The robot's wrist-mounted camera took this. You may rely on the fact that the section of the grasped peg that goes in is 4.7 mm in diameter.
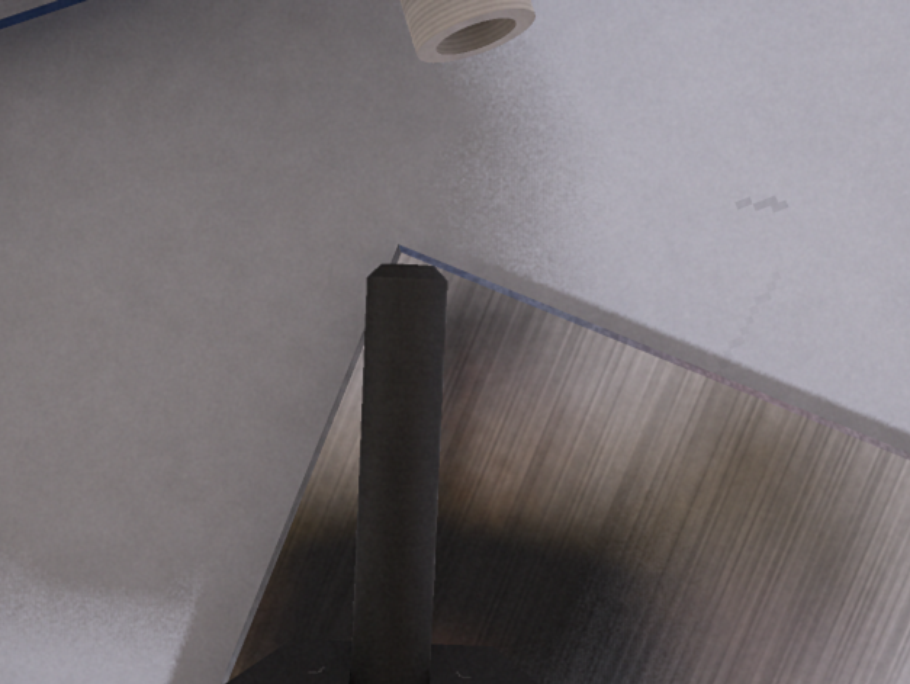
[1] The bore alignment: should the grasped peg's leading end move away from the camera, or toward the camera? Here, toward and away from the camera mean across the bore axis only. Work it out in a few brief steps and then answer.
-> Tip at (407, 265), bore at (476, 36)
Gap along the axis ≈ 12.3 mm
Pushed straight in, it lands at (344, 61)
Its miss has a component of 18.1 px toward the camera
Scale that way ≈ 5.09 px/mm
Offset = 18.1 / 5.09 = 3.6 mm
=> Away
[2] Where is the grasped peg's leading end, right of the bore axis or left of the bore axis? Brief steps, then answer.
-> Tip at (407, 265), bore at (476, 36)
Gap along the axis ≈ 12.3 mm
Pushed straight in, it lands at (344, 61)
Its miss has a component of 133.0 px left
Scale that way ≈ 16.83 px/mm
Offset = 133.0 / 16.83 = 7.9 mm
=> Left
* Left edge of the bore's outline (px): (436, 50)
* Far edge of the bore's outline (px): (477, 49)
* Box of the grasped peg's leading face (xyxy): [381, 263, 434, 266]
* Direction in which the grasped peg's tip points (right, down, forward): [0.05, -1.00, -0.05]
